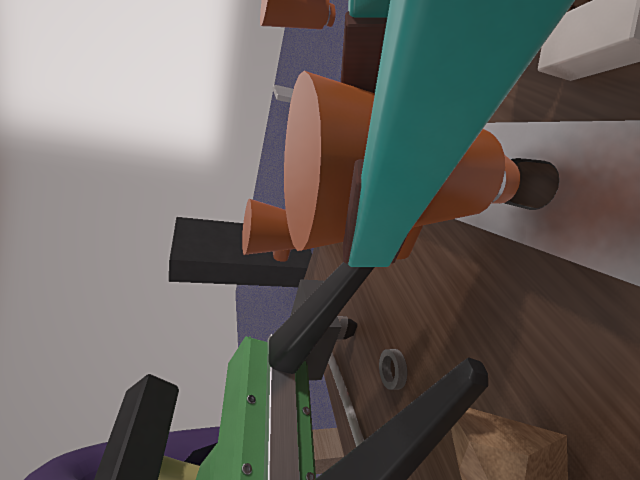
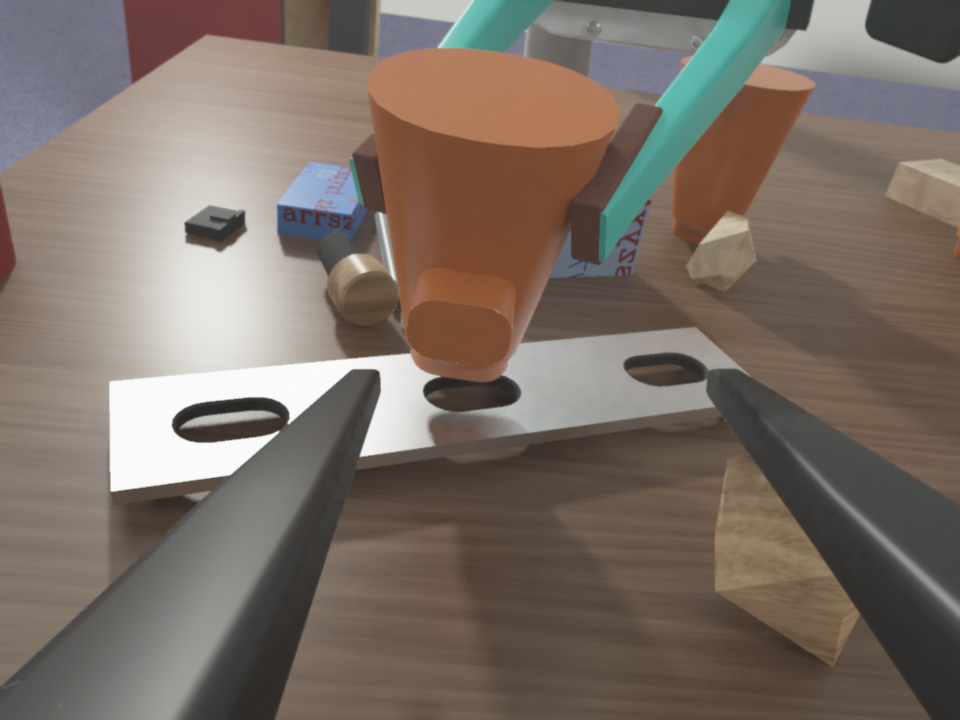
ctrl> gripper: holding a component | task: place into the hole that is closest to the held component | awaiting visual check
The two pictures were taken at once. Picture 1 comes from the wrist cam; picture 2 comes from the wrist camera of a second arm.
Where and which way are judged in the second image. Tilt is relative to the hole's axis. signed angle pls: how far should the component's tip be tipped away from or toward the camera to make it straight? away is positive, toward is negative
-7°

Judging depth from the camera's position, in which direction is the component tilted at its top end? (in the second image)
Toward the camera's position

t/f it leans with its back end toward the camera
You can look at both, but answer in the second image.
true

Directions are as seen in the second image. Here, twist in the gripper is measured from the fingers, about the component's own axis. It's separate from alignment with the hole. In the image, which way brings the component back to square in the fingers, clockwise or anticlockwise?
clockwise

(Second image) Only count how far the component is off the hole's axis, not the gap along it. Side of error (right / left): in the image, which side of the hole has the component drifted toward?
Left

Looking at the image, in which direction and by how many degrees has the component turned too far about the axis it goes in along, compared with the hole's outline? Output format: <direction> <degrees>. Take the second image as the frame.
clockwise 25

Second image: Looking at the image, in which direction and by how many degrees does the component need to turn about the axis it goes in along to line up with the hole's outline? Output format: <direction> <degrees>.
counterclockwise 25

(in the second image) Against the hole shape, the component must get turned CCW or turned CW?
CCW
